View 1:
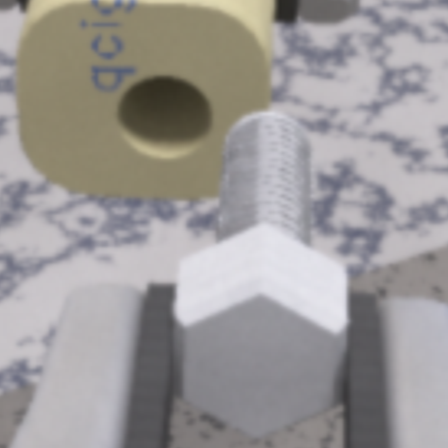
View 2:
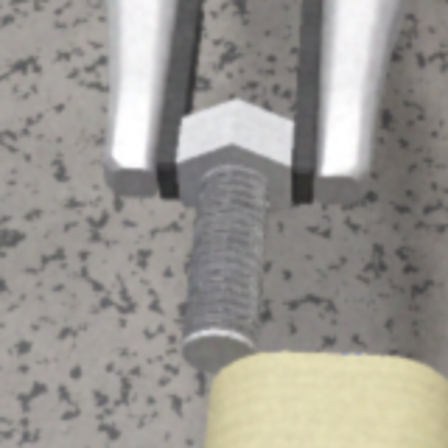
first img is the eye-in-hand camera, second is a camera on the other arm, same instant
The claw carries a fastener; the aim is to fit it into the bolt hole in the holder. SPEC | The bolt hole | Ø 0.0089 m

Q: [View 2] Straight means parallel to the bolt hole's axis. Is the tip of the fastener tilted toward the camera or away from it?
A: away
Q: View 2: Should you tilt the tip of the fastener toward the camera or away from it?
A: toward
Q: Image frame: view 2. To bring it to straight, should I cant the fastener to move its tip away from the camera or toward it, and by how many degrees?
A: Tip toward the camera, 4°
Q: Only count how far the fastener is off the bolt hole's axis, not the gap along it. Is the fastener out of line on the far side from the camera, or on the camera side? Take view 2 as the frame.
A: On the camera side, 1 mm.
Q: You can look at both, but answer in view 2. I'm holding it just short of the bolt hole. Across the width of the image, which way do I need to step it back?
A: To the right.
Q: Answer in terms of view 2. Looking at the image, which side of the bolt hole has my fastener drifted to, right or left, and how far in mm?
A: Left, 10 mm
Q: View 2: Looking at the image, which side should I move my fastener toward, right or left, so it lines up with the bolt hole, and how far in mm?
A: Right, 10 mm
